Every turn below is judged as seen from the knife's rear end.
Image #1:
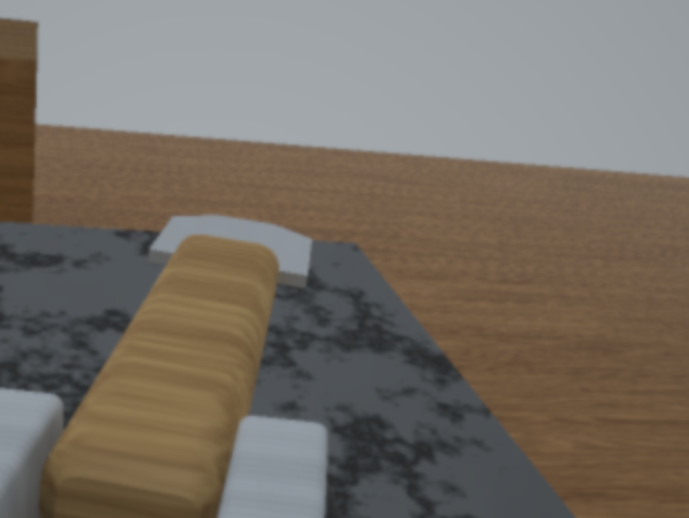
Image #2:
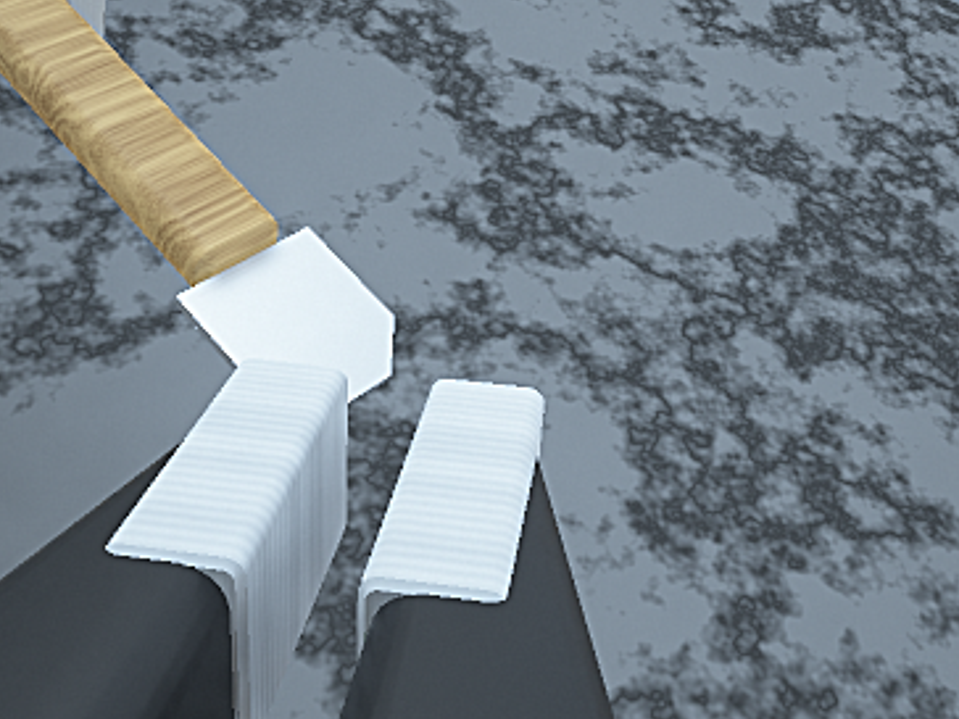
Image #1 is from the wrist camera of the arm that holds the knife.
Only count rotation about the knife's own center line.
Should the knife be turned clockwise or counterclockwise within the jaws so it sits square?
Counterclockwise

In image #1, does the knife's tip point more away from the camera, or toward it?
Away

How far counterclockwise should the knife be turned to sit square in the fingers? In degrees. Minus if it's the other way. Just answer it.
4.3
